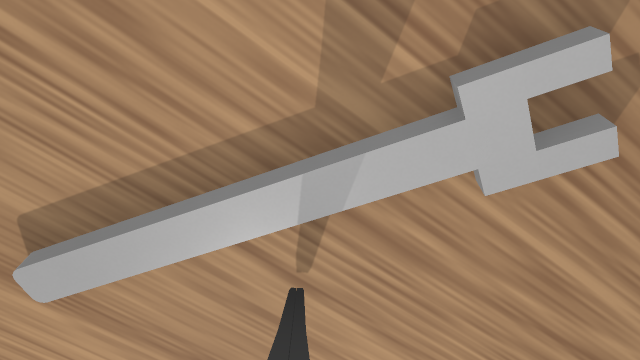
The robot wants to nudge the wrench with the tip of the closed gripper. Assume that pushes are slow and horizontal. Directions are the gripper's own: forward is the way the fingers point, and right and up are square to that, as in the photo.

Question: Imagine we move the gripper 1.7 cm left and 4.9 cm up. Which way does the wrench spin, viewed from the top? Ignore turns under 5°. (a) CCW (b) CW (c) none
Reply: b

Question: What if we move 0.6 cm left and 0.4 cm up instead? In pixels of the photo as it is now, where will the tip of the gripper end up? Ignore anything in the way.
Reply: (277, 282)
